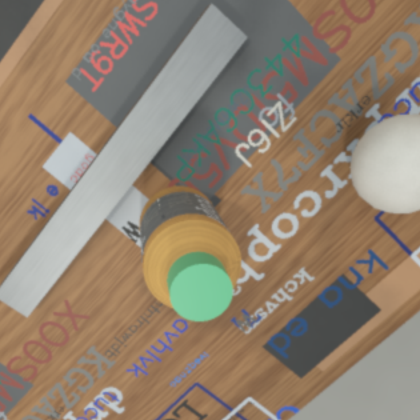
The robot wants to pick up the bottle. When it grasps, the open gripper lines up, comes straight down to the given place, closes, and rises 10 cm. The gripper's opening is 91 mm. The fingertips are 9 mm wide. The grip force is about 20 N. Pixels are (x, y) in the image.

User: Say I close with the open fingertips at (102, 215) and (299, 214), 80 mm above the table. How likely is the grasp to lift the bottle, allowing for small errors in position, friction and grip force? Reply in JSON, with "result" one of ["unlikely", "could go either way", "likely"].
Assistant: {"result": "unlikely"}
